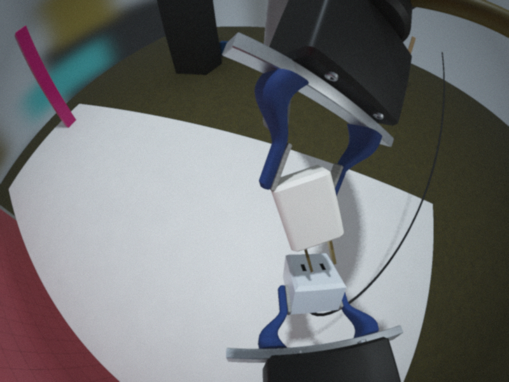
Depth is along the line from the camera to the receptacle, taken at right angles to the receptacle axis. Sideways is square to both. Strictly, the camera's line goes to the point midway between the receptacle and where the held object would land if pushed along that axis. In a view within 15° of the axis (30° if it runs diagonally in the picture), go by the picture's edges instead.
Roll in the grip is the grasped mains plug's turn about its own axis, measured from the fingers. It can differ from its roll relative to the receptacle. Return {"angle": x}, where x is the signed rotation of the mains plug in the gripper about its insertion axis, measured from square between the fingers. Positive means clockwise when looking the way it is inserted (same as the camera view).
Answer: {"angle": 33}
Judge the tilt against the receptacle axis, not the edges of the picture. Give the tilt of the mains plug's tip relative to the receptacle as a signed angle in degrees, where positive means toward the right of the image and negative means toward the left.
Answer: +20°
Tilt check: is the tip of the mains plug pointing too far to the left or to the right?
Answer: right
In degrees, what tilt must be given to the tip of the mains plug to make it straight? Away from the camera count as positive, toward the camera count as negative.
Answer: -9°
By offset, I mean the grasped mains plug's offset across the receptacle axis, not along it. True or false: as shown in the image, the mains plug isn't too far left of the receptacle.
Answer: True
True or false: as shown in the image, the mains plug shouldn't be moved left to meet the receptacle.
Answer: False
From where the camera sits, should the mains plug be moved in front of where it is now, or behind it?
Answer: behind
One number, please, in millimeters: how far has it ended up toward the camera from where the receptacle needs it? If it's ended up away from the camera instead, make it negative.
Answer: +16.5 mm
